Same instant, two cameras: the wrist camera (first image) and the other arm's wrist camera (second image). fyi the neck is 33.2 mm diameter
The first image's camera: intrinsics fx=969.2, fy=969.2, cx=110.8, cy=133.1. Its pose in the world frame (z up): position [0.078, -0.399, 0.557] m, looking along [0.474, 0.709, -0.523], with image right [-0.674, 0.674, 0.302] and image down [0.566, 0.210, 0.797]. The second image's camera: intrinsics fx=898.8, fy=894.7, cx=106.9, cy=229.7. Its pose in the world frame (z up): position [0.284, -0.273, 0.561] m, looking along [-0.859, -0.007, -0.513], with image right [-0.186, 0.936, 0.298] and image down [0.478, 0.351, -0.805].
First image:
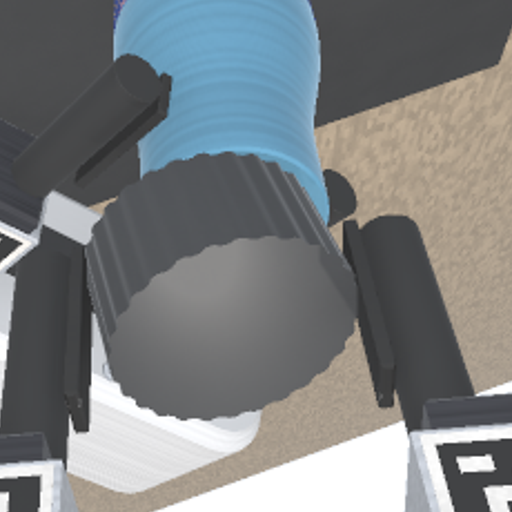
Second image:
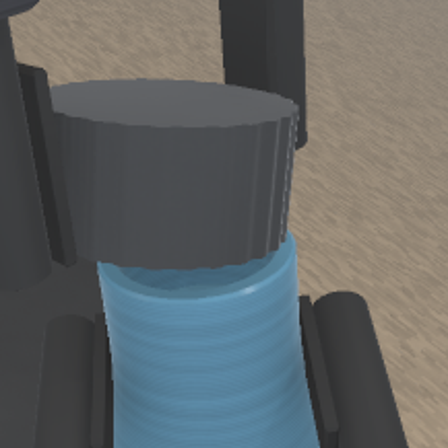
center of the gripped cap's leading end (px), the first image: [200, 246]
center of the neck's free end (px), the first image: [234, 220]
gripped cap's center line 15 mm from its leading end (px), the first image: [226, 310]
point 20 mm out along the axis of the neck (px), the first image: [244, 307]
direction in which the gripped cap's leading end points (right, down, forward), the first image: [-0.20, -0.58, 0.79]
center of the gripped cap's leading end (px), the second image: [158, 224]
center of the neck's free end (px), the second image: [194, 247]
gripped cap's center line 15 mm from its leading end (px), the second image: [162, 133]
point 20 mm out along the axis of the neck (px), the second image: [183, 137]
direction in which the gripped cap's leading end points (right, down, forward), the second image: [-0.03, 0.95, 0.32]
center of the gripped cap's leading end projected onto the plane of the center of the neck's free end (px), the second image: [162, 260]
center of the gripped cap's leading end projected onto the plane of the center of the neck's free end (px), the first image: [198, 219]
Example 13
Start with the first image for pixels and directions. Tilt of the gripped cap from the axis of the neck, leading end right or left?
left
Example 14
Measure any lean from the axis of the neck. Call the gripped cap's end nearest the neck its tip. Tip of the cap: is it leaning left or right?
Left.
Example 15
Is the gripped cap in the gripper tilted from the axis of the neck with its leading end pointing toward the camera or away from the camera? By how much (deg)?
away, 1°
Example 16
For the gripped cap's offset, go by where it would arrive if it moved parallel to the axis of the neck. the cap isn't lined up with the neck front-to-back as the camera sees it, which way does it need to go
back, away from the camera
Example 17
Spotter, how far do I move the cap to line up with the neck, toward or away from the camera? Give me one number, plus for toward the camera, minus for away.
-1.0 mm
